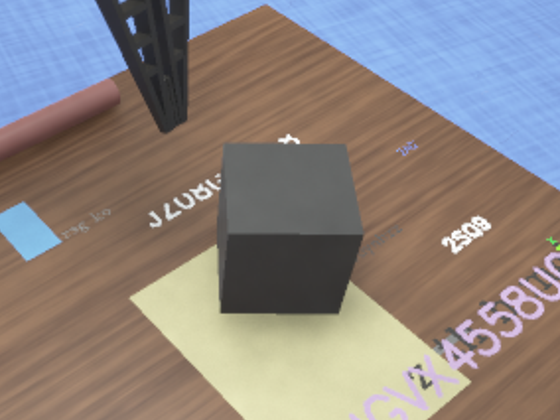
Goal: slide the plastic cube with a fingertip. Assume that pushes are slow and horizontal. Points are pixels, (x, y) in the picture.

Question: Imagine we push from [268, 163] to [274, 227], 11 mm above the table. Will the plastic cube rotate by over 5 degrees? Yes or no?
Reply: No
